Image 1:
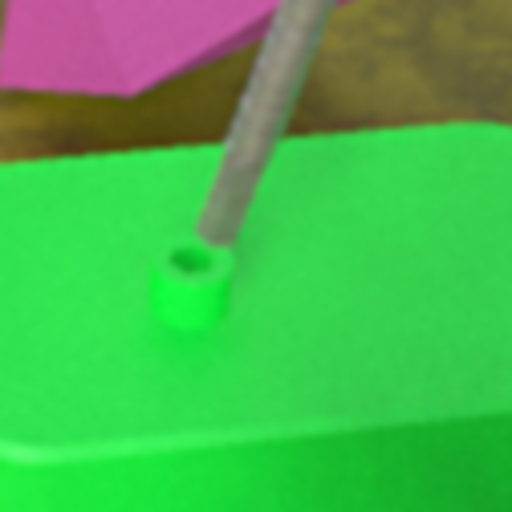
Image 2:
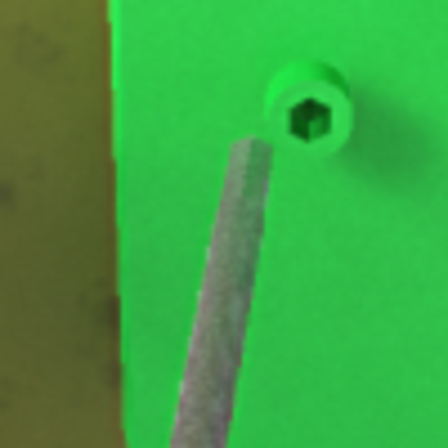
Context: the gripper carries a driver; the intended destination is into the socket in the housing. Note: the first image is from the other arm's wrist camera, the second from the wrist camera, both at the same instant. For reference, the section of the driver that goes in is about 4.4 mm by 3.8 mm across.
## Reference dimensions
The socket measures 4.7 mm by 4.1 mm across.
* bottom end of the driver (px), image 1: [215, 236]
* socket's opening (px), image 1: [192, 259]
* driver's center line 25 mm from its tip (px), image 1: [298, 25]
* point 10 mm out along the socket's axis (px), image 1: [198, 175]
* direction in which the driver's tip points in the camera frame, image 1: [-0.23, 0.80, 0.56]
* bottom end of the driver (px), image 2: [252, 153]
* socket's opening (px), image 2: [310, 120]
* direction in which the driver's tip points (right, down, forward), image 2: [0.16, -0.68, 0.71]
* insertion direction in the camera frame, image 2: [0.06, -0.53, 0.85]
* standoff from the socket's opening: 6.9 mm
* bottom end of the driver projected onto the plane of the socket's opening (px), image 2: [252, 125]
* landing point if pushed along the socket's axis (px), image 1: [210, 294]
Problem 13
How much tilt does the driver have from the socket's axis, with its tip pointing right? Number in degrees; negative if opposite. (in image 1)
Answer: -13
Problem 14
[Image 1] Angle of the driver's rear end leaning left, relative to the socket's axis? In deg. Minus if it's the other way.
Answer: -13
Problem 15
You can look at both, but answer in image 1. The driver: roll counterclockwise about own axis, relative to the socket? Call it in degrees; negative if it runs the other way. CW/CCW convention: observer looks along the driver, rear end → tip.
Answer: -2
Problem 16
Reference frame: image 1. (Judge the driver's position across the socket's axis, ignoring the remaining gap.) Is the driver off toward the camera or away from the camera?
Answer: toward the camera
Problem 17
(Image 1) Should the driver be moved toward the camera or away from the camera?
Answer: away from the camera
